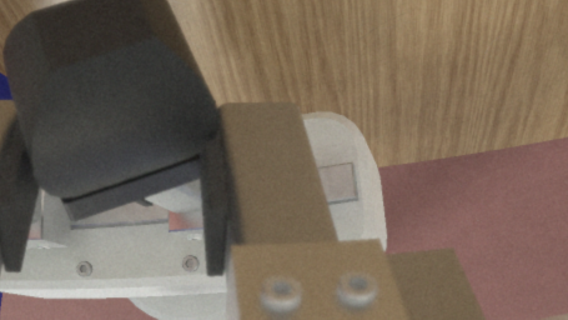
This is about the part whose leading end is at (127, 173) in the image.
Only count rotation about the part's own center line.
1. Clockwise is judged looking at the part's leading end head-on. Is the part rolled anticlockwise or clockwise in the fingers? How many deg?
clockwise, 20°

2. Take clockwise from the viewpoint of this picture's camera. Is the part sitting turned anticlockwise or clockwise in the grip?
anticlockwise
